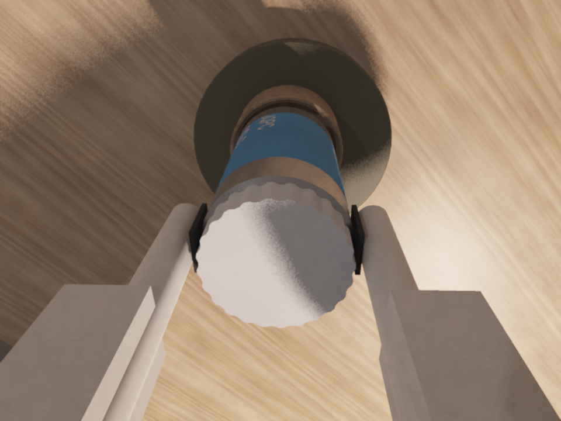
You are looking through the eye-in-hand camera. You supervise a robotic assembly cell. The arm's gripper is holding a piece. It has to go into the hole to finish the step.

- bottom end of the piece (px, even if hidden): (285, 154)
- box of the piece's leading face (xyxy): [240, 109, 329, 194]
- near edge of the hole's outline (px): (291, 103)
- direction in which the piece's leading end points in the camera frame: [0.03, -0.49, 0.87]
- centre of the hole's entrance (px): (286, 153)
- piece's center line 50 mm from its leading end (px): (282, 191)
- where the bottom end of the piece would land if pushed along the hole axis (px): (285, 149)
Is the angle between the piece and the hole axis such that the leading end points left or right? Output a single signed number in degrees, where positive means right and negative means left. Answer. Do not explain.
0
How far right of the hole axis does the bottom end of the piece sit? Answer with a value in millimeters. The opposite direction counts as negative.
-0.6
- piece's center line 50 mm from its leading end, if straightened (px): (281, 192)
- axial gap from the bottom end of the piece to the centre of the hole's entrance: 7.7 mm
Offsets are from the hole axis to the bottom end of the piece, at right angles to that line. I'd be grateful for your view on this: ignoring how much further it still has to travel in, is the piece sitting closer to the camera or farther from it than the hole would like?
closer
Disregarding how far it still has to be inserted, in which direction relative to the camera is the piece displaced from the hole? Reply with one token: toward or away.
toward
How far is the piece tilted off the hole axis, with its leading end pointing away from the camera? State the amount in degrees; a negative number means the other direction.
1
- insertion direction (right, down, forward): [0.04, -0.49, 0.87]
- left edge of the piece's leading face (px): (240, 150)
